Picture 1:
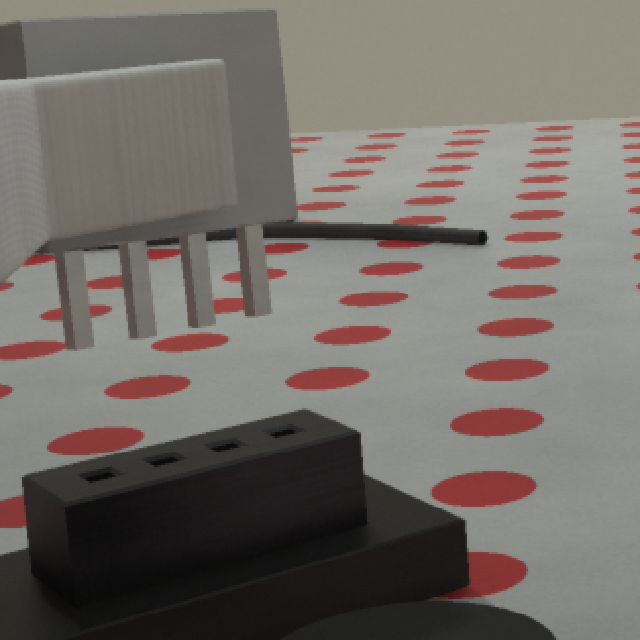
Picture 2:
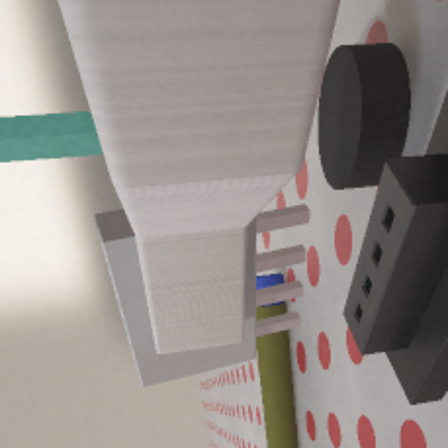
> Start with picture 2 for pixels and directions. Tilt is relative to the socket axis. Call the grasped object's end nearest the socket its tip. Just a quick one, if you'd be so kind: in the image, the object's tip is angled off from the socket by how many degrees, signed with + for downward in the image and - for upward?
-5°
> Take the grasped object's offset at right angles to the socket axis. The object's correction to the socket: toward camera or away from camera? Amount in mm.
Away from camera, 0.7 mm.
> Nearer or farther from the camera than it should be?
nearer
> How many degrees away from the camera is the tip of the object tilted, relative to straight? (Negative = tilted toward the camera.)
4°
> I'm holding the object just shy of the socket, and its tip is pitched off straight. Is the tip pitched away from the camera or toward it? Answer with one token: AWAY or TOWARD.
AWAY
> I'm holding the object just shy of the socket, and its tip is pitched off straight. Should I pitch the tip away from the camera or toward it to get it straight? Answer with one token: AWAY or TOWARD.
TOWARD
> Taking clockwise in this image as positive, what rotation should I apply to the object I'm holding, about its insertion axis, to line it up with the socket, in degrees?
+6°
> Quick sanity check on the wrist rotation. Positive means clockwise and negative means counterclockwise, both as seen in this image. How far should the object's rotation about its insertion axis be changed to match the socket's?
6°
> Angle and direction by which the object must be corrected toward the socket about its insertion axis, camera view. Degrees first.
6° clockwise
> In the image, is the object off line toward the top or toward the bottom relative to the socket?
Toward the top
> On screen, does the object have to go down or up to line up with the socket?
Down
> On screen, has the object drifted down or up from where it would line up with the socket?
Up
